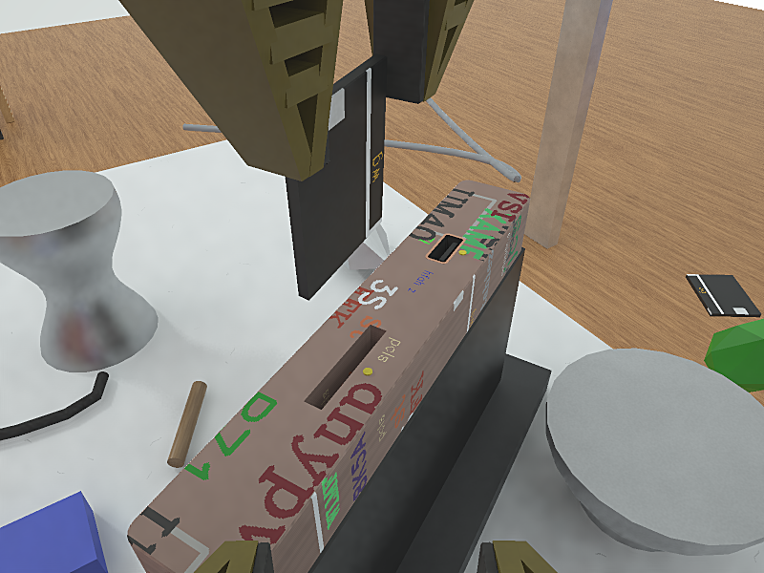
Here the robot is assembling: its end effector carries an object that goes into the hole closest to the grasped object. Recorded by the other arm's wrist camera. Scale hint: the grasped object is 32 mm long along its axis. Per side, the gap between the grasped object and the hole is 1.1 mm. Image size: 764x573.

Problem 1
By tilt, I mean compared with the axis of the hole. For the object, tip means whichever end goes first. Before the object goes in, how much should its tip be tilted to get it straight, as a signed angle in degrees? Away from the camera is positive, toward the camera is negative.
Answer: -7°
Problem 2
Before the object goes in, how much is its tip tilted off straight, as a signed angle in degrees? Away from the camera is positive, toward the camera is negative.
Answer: +7°
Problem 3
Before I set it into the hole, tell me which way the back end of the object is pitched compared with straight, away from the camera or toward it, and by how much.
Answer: Toward the camera by 7°
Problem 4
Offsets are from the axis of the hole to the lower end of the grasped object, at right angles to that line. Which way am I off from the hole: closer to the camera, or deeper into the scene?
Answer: Closer to the camera.
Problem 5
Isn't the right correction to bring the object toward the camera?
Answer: No
